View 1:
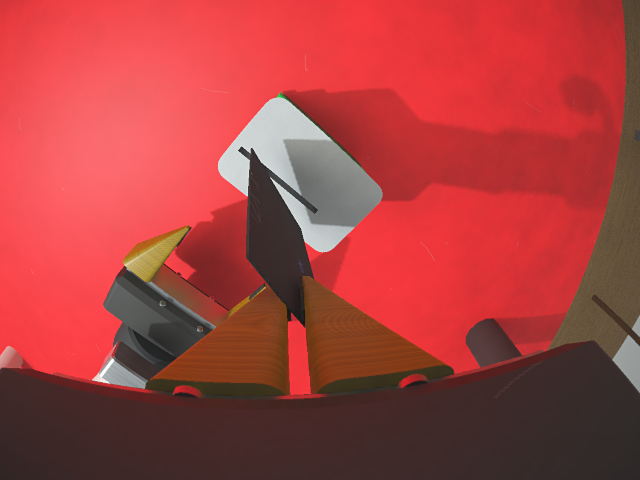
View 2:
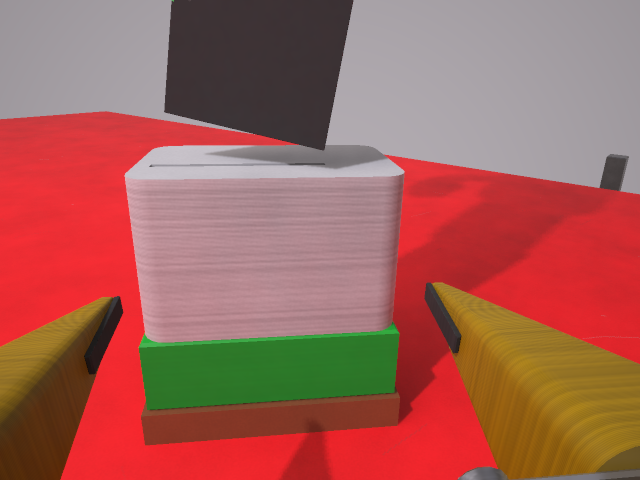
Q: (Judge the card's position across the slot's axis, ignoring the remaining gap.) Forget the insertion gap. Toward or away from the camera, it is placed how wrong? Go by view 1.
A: Too far away from the camera
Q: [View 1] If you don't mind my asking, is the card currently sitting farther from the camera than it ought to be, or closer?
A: farther
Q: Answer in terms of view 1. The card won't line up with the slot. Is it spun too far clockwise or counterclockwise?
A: It's spun 21° too far clockwise.
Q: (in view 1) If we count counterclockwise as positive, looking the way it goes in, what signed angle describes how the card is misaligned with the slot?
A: -21°
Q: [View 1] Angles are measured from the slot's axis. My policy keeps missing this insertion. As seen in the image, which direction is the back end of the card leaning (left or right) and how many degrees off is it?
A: Right, 7 degrees
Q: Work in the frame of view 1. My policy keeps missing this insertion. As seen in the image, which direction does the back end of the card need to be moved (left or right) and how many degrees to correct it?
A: Left, 7 degrees
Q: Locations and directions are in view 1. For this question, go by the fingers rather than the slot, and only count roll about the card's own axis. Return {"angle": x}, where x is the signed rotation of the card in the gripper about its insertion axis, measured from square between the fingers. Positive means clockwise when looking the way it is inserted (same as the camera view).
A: {"angle": -26}
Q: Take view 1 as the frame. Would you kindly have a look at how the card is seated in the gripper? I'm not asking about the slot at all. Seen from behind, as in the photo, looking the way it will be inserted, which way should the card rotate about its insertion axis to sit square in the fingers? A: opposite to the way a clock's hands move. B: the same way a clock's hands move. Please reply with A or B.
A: B
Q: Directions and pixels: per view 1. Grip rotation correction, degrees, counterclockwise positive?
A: -26°
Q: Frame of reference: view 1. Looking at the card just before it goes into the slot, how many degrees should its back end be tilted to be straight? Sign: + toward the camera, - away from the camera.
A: +7°
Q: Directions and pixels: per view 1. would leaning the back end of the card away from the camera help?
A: no
